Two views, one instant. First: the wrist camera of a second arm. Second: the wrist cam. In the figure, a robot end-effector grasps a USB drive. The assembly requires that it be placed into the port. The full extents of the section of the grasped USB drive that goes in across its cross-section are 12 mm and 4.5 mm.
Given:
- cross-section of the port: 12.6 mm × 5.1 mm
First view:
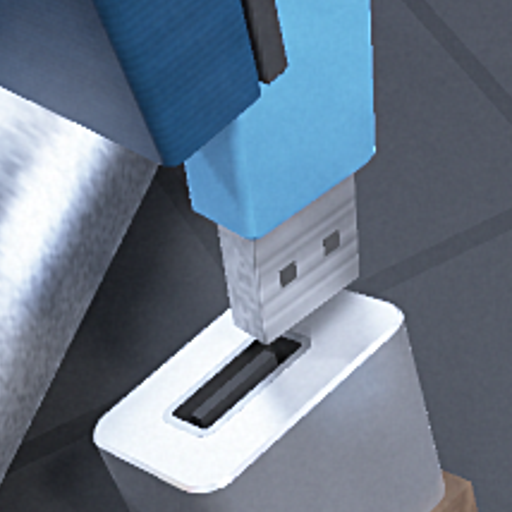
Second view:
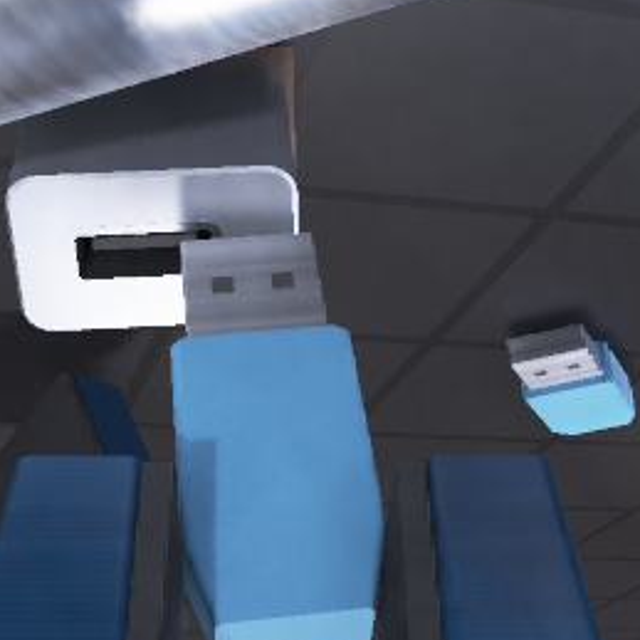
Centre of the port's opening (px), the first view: (236, 379)
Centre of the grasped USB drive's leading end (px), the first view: (297, 301)
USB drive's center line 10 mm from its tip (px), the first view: (287, 205)
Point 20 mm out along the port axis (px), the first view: (158, 175)
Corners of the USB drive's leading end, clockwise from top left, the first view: (232, 326), (325, 258), (361, 277), (266, 347)
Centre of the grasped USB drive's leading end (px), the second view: (246, 251)
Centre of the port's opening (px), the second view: (145, 254)
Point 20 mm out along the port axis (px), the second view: (133, 408)
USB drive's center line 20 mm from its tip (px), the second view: (269, 437)
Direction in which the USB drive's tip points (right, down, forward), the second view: [-0.13, -0.65, 0.75]
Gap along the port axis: 1.4 mm
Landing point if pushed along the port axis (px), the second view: (246, 242)
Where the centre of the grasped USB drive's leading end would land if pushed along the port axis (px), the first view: (301, 314)
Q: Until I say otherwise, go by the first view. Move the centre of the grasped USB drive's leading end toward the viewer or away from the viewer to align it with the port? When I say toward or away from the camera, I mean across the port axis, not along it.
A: Toward
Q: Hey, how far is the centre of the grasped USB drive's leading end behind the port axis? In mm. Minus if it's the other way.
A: 6.0
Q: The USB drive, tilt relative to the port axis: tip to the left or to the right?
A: Left
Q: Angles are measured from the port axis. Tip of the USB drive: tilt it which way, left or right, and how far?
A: 9° to the right
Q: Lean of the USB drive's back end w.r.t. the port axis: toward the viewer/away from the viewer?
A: Toward
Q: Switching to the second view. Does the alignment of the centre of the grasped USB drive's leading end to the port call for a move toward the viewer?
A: No
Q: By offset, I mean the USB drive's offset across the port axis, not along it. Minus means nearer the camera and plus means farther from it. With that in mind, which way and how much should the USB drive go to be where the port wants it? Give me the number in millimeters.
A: +1.5 mm
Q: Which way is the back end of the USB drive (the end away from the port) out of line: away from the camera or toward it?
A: Away from the camera
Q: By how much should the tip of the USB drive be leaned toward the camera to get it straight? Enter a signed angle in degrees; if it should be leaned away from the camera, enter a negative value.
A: -11°
